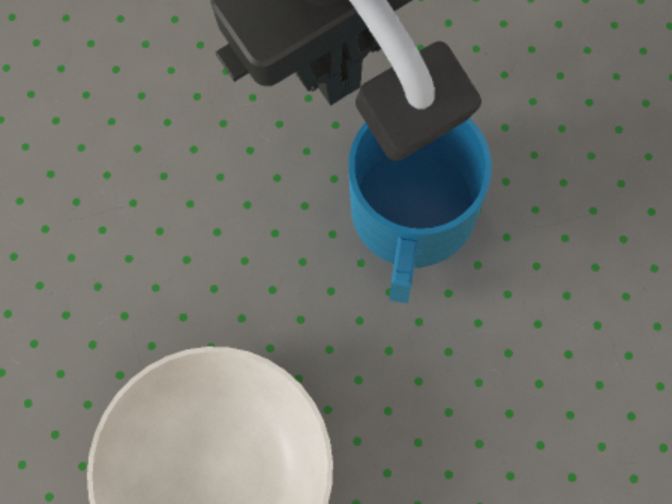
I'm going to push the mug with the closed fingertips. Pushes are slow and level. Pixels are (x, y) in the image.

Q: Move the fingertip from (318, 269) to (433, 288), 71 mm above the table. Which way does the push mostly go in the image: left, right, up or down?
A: right

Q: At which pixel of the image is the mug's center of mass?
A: (414, 199)

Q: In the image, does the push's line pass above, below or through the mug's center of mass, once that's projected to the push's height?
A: Below it

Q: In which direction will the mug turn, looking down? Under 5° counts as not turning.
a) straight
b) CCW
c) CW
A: b
